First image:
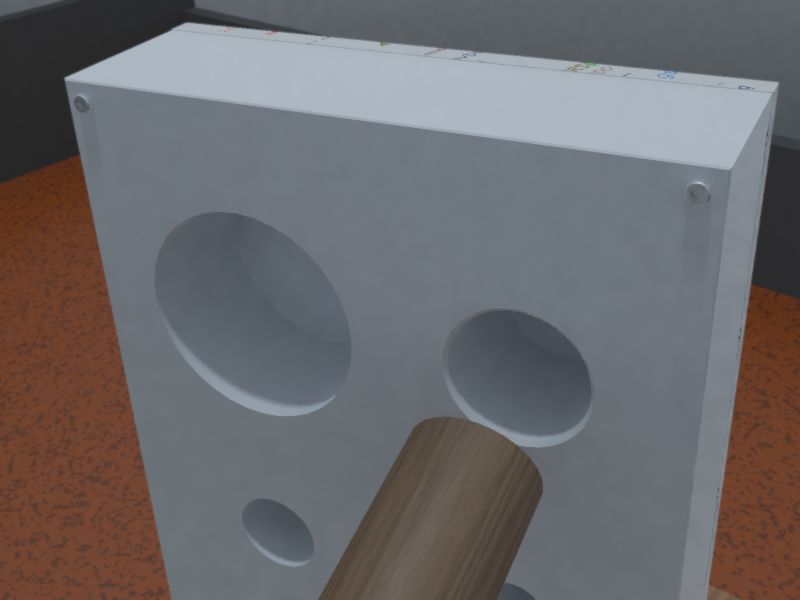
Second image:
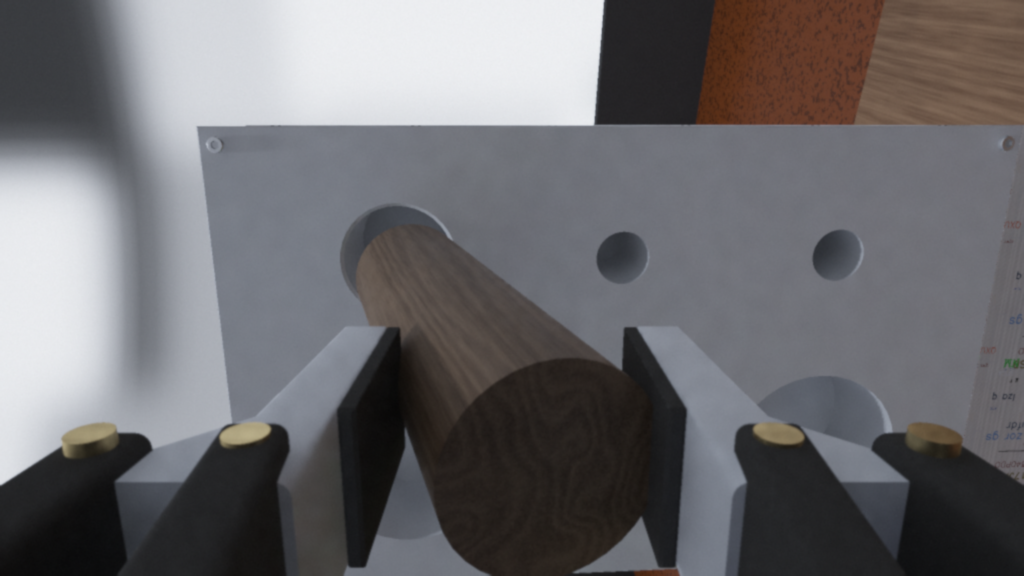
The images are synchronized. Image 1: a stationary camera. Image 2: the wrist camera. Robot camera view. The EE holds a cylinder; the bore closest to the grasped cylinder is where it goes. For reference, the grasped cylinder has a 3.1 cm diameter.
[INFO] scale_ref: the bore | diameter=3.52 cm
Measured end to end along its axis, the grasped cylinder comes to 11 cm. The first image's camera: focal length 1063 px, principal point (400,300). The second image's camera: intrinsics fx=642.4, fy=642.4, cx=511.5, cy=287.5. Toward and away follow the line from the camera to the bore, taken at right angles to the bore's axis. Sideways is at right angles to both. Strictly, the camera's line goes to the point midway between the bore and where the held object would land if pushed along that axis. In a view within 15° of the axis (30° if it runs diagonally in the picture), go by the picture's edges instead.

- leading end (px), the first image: (474,466)
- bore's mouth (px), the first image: (515,379)
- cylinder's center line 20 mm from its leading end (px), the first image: (437,541)
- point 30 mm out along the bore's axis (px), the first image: (464,454)
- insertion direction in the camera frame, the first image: [0.44, -0.46, 0.77]
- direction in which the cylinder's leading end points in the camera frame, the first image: [0.42, -0.66, 0.62]
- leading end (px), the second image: (411,278)
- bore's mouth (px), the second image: (398,260)
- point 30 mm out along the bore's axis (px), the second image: (386,283)
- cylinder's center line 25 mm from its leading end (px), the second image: (428,300)
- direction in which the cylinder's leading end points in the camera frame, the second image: [-0.31, -0.24, 0.92]
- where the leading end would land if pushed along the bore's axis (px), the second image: (418,260)
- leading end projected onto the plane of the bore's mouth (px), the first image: (516,402)
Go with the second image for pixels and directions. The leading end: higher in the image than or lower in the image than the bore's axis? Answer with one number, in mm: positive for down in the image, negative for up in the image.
-0.2
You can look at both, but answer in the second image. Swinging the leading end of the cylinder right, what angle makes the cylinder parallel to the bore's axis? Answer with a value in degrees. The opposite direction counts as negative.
14
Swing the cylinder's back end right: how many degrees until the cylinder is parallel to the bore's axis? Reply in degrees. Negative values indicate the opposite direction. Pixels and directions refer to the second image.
-14
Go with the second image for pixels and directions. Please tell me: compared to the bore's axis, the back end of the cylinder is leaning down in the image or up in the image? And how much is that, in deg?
0 degrees
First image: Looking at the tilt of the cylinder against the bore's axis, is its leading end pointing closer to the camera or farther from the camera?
closer
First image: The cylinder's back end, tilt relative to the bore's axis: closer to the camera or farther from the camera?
farther
